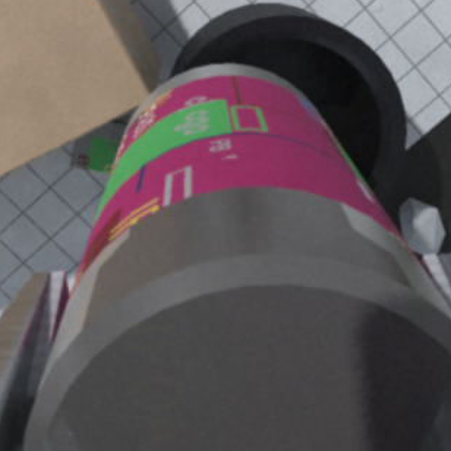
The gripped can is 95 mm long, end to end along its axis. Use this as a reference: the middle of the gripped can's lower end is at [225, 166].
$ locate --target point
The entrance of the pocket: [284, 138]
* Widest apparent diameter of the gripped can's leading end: 194 px
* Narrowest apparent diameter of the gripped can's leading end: 183 px
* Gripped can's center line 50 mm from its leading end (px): [239, 270]
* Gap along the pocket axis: 18 mm
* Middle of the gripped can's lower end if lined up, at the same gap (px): [295, 159]
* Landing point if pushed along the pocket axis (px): [221, 145]
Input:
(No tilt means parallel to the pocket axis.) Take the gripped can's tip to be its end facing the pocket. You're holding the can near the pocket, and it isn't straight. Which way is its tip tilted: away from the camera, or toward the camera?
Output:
toward
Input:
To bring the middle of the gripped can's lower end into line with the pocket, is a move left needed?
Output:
No
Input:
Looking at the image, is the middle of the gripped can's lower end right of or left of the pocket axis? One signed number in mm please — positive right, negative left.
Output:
-16
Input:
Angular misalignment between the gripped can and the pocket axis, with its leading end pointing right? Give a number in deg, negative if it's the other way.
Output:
1
